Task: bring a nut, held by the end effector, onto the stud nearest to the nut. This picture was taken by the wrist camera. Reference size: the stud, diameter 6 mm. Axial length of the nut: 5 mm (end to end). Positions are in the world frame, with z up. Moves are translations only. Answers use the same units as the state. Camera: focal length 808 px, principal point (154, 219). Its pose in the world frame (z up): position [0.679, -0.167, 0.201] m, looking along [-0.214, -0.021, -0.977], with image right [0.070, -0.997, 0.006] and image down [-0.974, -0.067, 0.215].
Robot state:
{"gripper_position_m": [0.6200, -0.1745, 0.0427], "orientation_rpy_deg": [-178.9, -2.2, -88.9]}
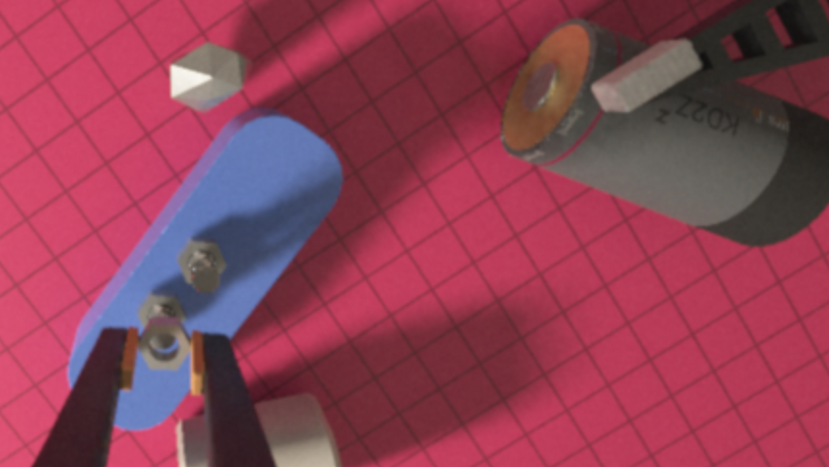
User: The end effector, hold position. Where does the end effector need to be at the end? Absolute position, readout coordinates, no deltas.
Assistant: [0.6200, -0.1745, 0.0427]
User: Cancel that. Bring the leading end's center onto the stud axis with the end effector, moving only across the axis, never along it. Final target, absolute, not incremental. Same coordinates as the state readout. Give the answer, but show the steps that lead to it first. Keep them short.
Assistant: Now at [0.6200, -0.1745, 0.0427]
Move by [-0.0004, 0.0004, 0.0000]
x: 0.6200 - 0.0004 = 0.6196
y: -0.1745 + 0.0004 = -0.1741
z: 0.0427 + 0.0000 = 0.0427
So: [0.6196, -0.1741, 0.0427]
